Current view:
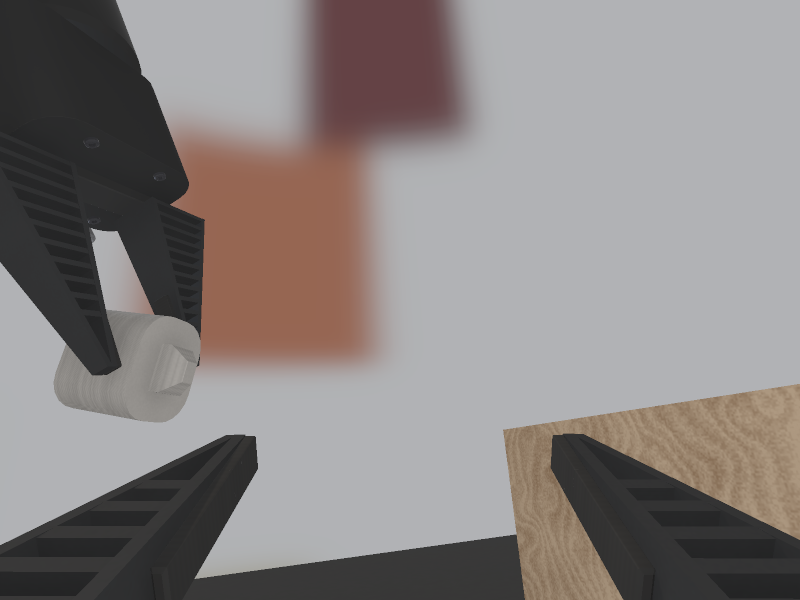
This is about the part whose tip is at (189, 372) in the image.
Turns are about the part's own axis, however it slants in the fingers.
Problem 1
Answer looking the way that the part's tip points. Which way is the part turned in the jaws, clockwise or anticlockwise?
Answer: Anticlockwise
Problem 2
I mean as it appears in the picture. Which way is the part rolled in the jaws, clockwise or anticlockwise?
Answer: Clockwise
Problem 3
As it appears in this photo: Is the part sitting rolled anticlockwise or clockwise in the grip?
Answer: Clockwise
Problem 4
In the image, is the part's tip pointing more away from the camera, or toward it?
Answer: Toward
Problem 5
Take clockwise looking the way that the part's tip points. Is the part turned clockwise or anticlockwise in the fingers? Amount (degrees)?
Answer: Anticlockwise, 11 degrees
